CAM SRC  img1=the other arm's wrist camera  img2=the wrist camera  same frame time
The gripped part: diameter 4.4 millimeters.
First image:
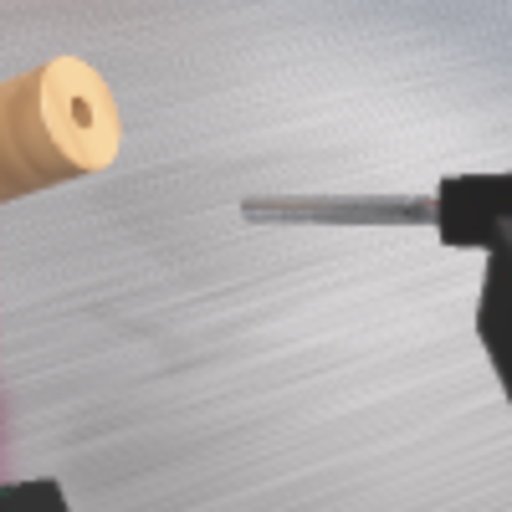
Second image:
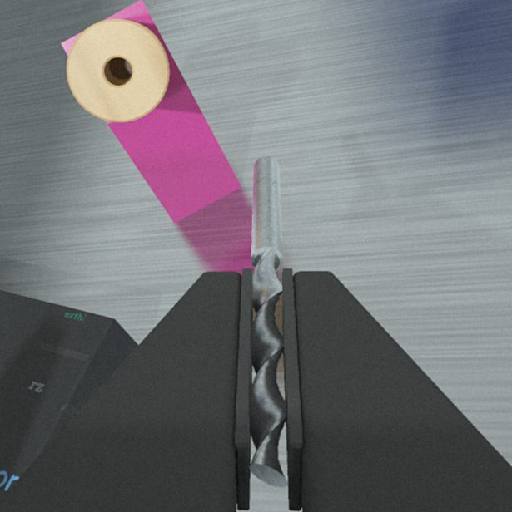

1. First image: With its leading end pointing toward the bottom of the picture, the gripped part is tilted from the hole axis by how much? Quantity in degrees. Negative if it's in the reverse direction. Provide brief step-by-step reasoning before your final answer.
Leading end at (248, 208)
30 mm back along its center line: (415, 210)
If it were straight, that would be at (425, 156)
The difference has a component of 46.1 px toward the bottom of the picture
At about 7.2 px/mm, that's 46.1 / 7.2 = 6.4 mm
Its tail end leans asin(6.4 / 30) = 12° that way, so its leading end points toward the top of the picture
Answer: -12
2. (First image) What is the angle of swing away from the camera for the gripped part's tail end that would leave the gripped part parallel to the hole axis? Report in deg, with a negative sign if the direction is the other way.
12
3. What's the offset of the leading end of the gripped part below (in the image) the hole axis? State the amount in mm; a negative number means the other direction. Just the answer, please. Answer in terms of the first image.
21.9
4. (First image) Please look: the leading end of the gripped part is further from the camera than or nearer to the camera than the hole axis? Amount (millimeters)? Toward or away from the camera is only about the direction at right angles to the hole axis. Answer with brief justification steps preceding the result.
Leading end at (248, 208), hole at (83, 112)
Gap along the axis ≈ 9.4 mm
Pushed straight in, it lands at (199, 222)
Its miss has a component of 73.6 px further from the camera
Scale that way ≈ 3.68 px/mm
Offset = 73.6 / 3.68 = 20.0 mm
Answer: 20.0 mm further
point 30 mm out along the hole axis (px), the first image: (249, 48)
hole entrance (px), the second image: (118, 71)
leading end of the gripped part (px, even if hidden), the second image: (266, 166)
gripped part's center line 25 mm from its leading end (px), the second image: (267, 241)
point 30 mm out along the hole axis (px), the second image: (109, 84)
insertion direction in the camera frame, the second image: [-0.10, -0.24, 0.96]
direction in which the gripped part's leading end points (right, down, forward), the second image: [0.04, -0.49, 0.87]
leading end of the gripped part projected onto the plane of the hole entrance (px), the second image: (258, 157)
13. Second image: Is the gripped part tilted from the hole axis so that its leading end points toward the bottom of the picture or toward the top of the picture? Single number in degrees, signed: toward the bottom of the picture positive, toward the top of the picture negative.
-15
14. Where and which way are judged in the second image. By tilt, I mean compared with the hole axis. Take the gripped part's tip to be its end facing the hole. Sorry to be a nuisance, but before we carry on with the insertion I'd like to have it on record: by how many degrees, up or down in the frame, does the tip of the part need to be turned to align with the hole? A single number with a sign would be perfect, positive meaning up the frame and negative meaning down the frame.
-15°
